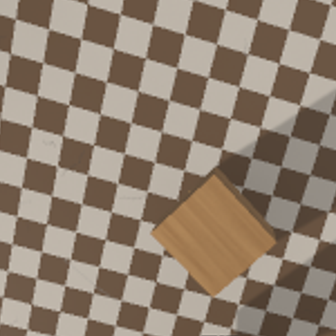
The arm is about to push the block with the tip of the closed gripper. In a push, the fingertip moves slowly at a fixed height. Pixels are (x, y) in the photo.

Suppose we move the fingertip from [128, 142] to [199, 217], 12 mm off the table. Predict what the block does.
It slides along with almost no turn.
